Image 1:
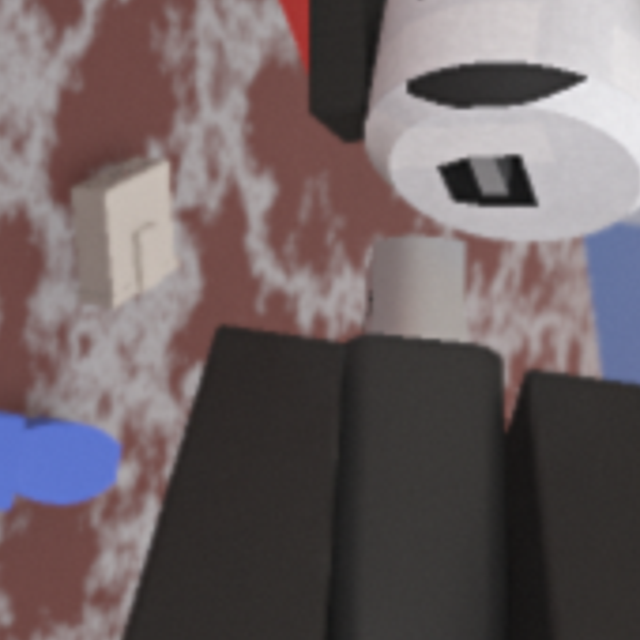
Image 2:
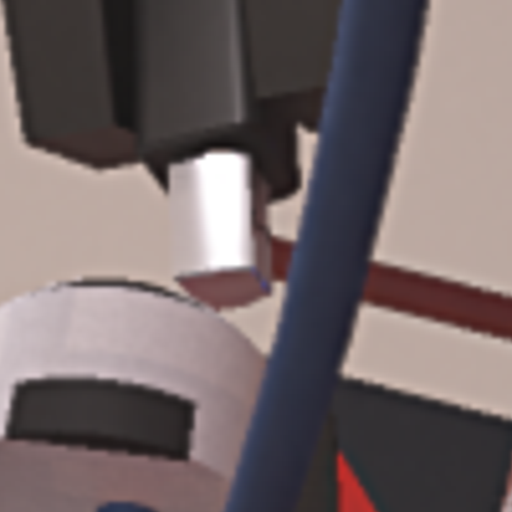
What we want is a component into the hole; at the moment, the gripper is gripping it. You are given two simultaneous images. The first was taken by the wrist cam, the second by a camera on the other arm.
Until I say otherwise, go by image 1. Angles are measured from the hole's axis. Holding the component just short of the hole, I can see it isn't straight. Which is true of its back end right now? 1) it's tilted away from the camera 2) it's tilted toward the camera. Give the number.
2
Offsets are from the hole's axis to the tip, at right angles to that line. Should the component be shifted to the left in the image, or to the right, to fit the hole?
It should be shifted to the right.
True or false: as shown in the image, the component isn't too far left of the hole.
False
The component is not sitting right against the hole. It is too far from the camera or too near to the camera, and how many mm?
Too far from the camera, by 1.6 mm.
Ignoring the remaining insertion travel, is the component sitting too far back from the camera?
Yes.
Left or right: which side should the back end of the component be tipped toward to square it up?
Left
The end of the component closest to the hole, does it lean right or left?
It leans left.
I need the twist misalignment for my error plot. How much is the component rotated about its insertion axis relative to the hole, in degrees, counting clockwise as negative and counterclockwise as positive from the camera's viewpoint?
-23.8°
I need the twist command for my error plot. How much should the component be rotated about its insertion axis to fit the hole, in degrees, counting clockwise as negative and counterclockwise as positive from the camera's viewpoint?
23.8°
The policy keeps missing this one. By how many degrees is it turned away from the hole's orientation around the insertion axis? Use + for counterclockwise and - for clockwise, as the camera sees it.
-23.8°
